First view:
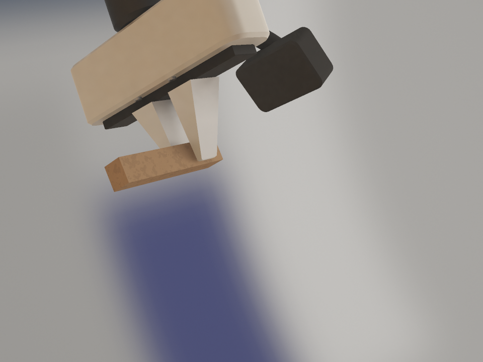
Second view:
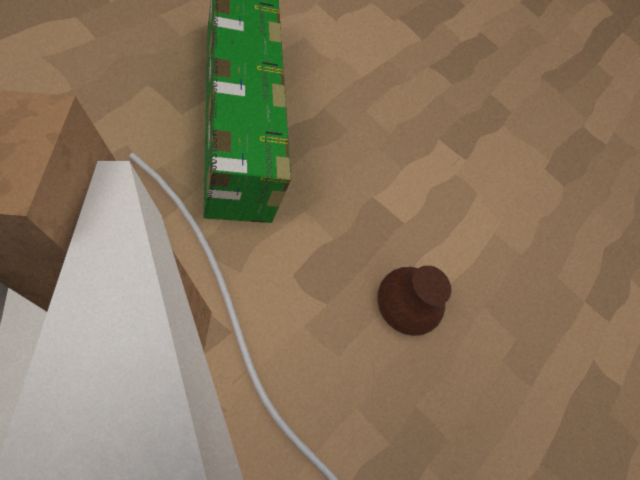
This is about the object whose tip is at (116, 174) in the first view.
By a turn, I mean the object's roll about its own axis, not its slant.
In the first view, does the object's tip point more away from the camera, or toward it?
toward
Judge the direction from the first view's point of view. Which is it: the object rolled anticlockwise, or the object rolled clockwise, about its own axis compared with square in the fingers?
anticlockwise
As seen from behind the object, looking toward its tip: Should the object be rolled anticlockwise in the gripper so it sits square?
yes
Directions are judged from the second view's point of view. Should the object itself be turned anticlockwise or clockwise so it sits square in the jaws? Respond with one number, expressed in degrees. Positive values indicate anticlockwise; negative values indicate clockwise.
5
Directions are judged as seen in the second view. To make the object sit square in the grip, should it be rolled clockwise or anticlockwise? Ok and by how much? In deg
anticlockwise, 5°
